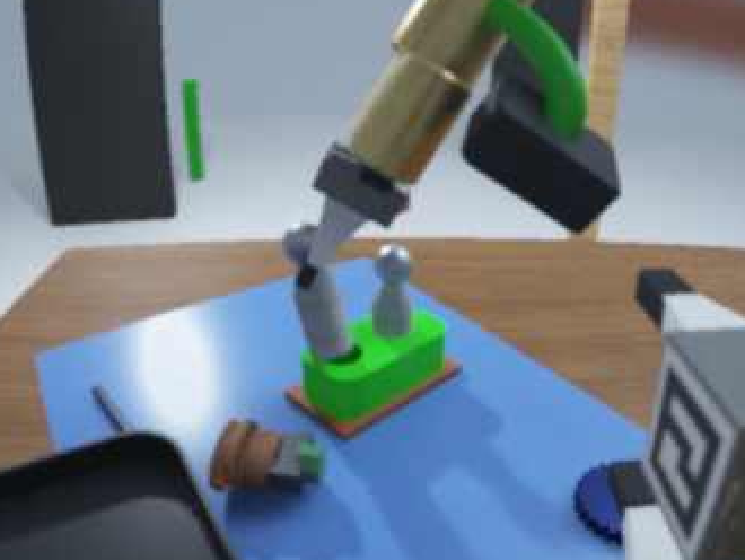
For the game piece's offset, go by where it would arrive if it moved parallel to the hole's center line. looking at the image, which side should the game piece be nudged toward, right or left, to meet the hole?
right
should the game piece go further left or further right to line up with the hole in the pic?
further right
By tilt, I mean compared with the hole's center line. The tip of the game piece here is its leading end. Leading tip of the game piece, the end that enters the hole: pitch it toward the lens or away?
Away
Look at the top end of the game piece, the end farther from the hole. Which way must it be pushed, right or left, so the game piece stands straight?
Right
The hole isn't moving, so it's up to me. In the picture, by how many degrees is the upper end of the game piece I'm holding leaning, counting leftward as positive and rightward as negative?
12°
